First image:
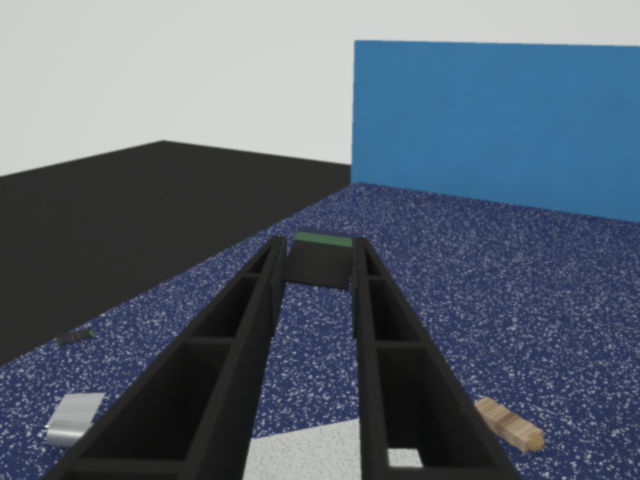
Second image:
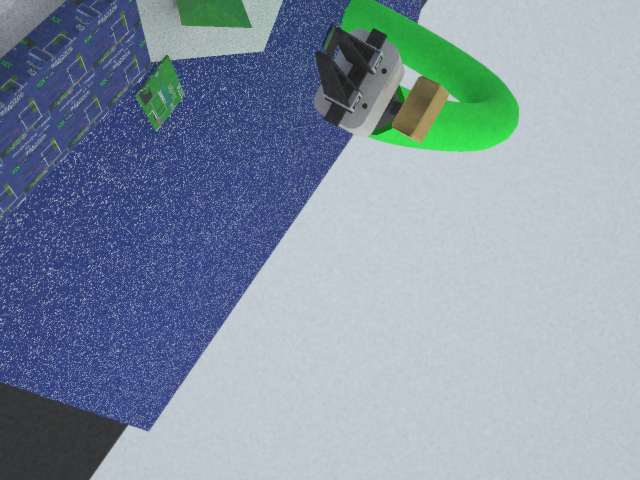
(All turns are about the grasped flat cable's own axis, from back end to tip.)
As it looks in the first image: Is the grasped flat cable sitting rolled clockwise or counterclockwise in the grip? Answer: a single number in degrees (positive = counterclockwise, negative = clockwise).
-6
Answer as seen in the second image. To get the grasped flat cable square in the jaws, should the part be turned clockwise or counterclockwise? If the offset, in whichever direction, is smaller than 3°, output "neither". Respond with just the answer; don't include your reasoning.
clockwise
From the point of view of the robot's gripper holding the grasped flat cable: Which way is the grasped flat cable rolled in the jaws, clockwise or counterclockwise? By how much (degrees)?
clockwise, 6°
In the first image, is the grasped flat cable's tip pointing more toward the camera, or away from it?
away
